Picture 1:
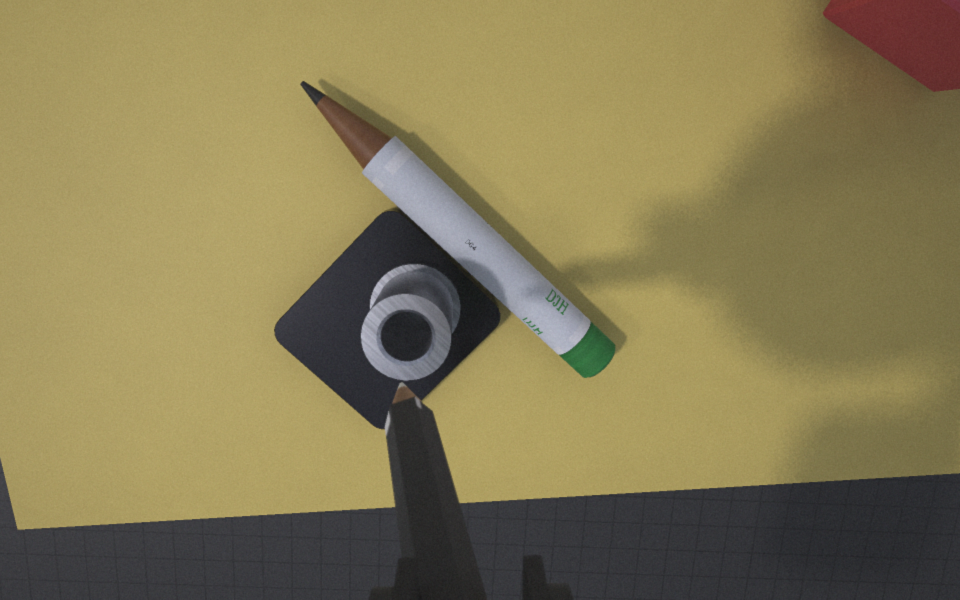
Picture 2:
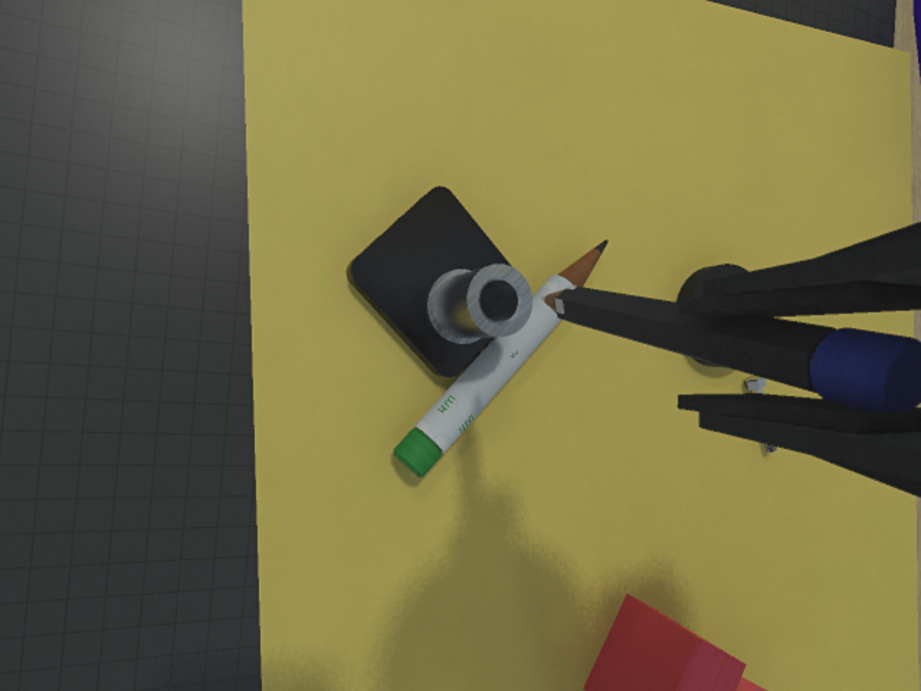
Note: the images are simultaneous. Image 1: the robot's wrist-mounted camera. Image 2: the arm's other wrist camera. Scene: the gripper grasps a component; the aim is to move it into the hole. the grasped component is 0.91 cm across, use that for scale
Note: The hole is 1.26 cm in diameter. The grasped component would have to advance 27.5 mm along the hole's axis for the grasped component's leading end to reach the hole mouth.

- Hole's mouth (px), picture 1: (406, 337)
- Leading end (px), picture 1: (401, 384)
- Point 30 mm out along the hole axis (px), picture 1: (392, 380)
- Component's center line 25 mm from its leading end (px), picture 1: (414, 446)
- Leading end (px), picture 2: (542, 298)
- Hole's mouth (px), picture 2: (500, 300)
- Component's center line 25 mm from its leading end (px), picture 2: (594, 309)
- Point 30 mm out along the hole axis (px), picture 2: (553, 291)
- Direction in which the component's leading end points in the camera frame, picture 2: [-0.30, -0.18, 0.94]
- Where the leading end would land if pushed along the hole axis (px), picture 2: (495, 305)
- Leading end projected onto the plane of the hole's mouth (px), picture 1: (412, 344)

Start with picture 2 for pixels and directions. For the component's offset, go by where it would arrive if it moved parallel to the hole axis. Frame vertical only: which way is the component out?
Toward the bottom

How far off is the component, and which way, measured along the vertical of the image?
1.1 mm toward the bottom

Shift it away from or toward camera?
Away

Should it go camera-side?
No.

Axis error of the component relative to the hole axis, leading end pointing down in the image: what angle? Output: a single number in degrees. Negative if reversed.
-9

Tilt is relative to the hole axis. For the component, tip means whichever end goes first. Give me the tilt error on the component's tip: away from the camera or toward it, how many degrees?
Away from the camera, 6°

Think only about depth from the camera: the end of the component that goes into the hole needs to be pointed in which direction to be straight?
Toward the camera

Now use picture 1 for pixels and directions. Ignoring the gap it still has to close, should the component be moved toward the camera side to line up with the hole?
Yes
